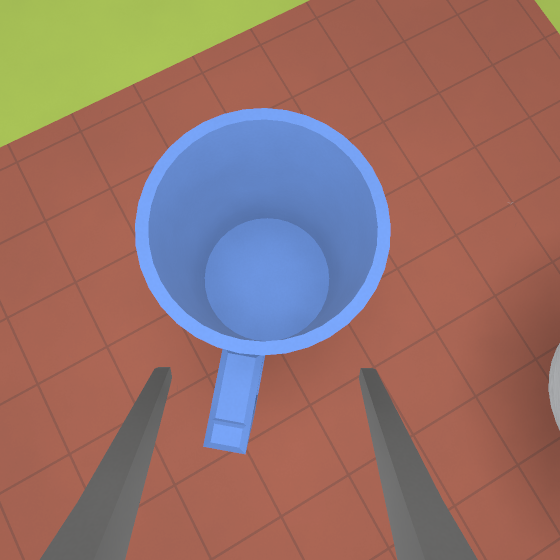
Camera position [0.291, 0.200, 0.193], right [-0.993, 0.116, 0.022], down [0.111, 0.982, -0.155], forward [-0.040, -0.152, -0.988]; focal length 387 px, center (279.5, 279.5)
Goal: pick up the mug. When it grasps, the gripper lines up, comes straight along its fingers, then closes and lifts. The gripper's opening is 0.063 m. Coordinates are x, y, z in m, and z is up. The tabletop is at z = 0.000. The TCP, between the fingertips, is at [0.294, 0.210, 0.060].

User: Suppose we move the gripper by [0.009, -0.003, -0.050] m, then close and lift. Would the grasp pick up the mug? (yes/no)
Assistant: yes

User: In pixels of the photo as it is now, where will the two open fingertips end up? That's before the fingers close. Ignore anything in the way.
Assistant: [179, 358] and [315, 358]

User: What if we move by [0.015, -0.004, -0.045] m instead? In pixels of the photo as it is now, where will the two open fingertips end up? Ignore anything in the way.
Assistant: [162, 358] and [303, 359]

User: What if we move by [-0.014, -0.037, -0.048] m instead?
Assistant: [220, 281] and [354, 282]

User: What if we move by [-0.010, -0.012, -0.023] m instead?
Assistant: [209, 333] and [366, 334]

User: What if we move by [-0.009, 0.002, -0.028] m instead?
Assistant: [210, 368] and [365, 369]

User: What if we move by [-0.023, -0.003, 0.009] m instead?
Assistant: [237, 356] and [436, 357]

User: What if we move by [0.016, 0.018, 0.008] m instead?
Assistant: [116, 440] and [322, 440]

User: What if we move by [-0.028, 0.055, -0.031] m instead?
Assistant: [273, 500] and [432, 500]

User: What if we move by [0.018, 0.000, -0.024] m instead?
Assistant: [140, 372] and [301, 373]
